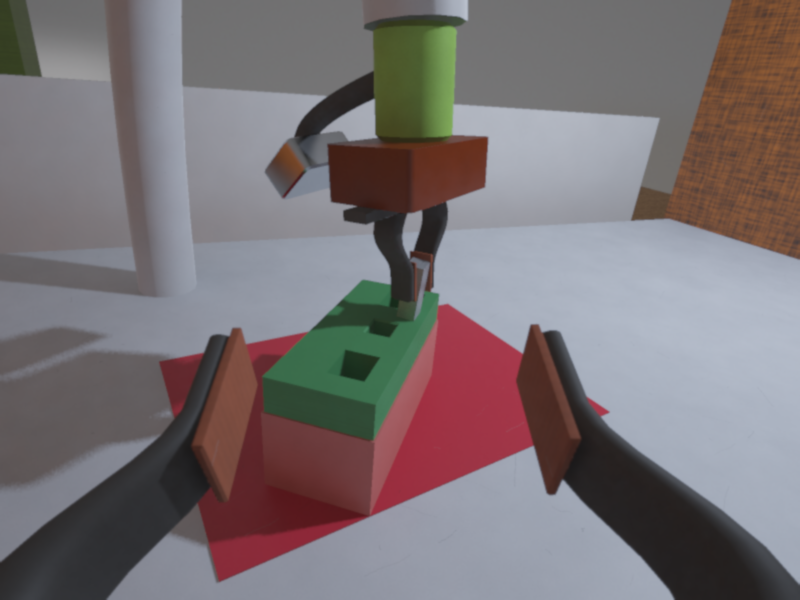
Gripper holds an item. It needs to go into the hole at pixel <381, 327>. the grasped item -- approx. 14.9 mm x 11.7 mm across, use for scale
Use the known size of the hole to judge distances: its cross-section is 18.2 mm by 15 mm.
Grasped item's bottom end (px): [408, 314]
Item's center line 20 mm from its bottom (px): [413, 286]
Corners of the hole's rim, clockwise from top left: [375, 319], [397, 323], [388, 336], [365, 331]
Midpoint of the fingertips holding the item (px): [412, 294]
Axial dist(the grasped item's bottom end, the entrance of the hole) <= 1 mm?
Yes
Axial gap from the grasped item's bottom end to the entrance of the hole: 0.7 mm
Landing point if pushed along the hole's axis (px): [408, 315]
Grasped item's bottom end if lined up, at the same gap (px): [381, 326]
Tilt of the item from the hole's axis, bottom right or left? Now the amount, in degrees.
5° left
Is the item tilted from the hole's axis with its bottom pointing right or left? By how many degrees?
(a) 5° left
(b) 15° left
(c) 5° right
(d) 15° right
a
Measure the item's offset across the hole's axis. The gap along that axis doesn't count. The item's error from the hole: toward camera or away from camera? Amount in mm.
Away from camera, 20.4 mm.
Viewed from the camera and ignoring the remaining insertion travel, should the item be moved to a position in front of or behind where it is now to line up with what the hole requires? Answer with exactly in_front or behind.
in_front
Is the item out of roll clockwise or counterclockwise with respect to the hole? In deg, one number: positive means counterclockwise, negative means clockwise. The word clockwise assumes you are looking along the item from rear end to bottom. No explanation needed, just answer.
-2
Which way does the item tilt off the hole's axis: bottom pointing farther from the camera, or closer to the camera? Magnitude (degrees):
2° farther
